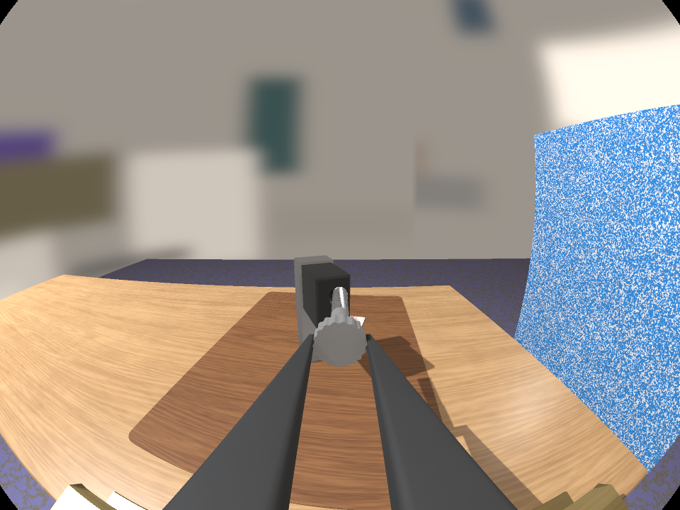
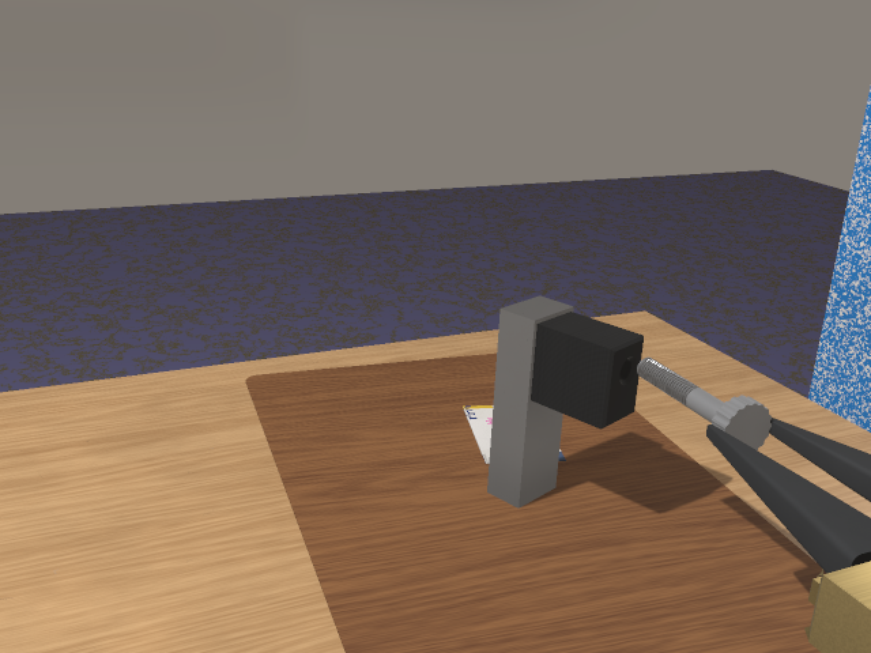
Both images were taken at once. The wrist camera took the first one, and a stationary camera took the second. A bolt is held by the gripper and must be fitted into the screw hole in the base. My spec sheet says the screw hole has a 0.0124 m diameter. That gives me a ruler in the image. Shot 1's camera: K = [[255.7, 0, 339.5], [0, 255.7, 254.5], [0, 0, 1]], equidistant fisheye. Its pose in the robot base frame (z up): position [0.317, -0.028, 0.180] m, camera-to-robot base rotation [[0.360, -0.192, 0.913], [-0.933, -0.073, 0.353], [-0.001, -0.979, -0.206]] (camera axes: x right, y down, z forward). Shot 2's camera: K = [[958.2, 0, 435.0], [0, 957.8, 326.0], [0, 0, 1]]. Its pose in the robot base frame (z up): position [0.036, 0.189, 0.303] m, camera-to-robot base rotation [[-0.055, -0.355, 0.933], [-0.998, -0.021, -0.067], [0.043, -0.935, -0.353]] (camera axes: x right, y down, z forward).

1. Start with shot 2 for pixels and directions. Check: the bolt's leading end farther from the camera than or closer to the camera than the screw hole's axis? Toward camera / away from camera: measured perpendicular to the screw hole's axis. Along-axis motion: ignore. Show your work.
Shot 2: tip at (645, 367), screw hole at (628, 371)
Shot 1: tip at (340, 293), screw hole at (336, 295)
Let g be the gap along the axis, d the offset away from shot 2's camera, and s the offset downward in shot 2
s ≈ -5.1 mm
In shot 2 it looks 7.9 mm out along the axis: 0.88 g + 0.47 d = 7.9
In shot 1 it looks 0.9 mm out along the axis: 0.49 g + 0.81 d + 0.33 s = 0.9
Solving: g = 10.7 mm, d = -3.3 mm
=> closer

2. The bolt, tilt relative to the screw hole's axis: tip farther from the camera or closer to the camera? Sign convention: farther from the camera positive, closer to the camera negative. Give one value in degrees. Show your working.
If it were straight, the bolt would be seen about 63° from end-on
It's seen about 44° from end-on
Its back end leans 63 - 44 = 19° closer to the camera, so its tip points farther from the camera
=> 19

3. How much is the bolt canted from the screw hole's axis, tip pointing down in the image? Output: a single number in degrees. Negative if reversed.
-9

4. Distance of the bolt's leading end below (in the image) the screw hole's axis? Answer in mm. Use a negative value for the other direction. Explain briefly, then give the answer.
Tip at (645, 367), screw hole at (628, 371)
Gap along the axis ≈ 10.7 mm
Pushed straight in, it lands at (628, 361)
Its miss has a component of 9.4 px up in the image
Scale that way ≈ 1.85 px/mm
Offset = 9.4 / 1.85 = 5.1 mm
=> -5.1
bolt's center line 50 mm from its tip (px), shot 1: (340, 321)
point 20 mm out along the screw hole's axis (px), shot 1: (345, 304)
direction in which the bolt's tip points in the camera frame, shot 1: [0.00, -0.21, 0.98]
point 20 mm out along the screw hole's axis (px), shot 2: (660, 382)
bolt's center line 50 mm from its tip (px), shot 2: (706, 405)
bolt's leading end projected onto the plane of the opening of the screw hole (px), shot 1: (335, 289)

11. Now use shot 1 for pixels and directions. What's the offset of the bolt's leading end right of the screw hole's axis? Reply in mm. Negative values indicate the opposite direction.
-0.8

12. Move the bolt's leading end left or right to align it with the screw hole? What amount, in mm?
right, 0.8 mm

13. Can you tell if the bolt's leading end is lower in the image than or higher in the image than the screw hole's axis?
higher

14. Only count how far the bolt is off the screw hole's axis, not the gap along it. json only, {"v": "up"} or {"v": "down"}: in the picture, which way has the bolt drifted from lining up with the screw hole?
{"v": "up"}
